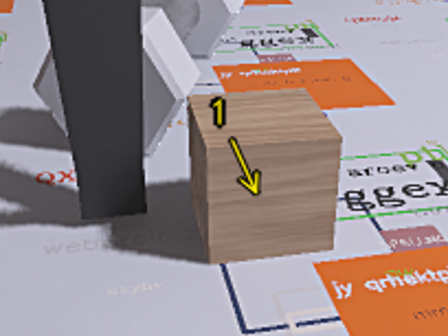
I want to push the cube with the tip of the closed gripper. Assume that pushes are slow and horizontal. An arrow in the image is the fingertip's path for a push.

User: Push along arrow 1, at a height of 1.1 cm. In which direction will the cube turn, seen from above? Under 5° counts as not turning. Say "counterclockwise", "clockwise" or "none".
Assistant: none
